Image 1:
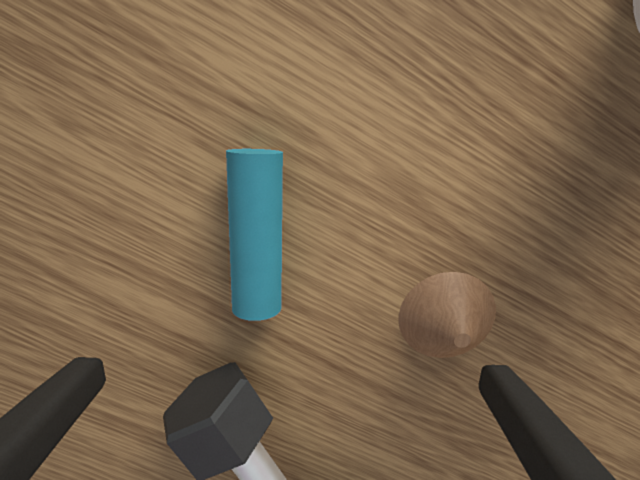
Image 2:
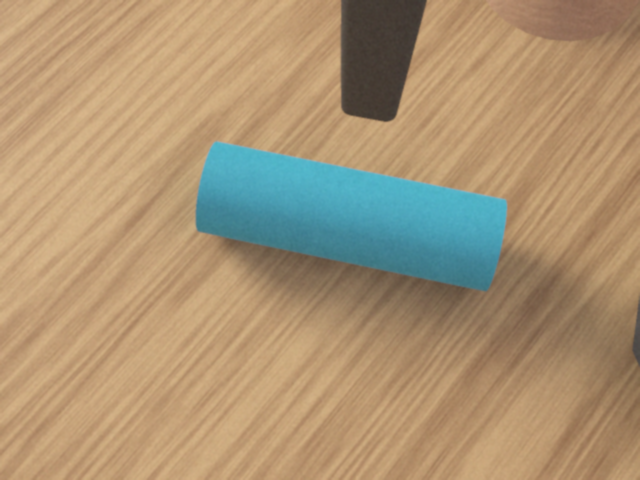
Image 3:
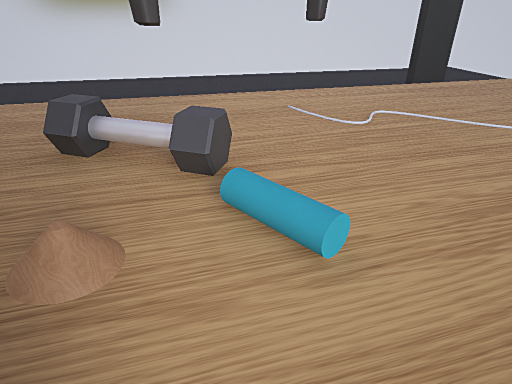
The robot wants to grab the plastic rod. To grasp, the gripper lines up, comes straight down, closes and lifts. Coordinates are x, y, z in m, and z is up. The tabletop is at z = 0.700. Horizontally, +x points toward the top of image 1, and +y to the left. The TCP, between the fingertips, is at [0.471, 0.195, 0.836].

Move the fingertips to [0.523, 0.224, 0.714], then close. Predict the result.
It's held firmly, and lifts cleanly.

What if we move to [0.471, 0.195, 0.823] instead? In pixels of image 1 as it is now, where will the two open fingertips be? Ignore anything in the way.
[126, 344] and [462, 350]

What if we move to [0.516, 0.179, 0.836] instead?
[137, 216] and [570, 225]

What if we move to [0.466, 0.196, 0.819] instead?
[132, 350] and [456, 356]
